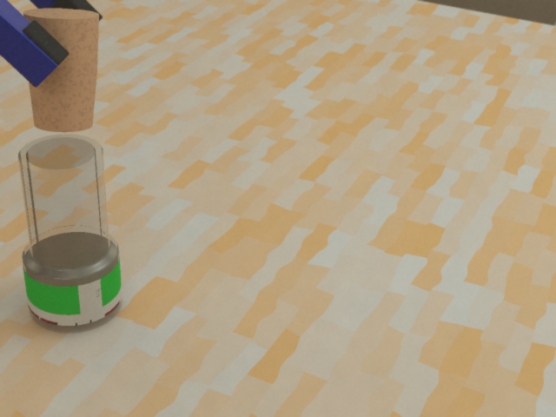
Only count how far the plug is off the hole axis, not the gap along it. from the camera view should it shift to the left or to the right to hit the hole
to the left
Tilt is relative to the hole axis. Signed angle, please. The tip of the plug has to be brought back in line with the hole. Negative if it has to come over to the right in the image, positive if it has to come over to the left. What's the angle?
-4.2°
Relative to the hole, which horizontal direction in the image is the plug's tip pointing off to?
Left
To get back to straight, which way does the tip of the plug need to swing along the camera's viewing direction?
Away from the camera
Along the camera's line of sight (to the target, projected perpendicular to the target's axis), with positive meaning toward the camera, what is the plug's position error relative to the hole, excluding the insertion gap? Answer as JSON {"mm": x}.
{"mm": -5.4}
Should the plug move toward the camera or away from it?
toward
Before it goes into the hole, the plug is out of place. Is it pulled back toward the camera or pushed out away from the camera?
Pushed out
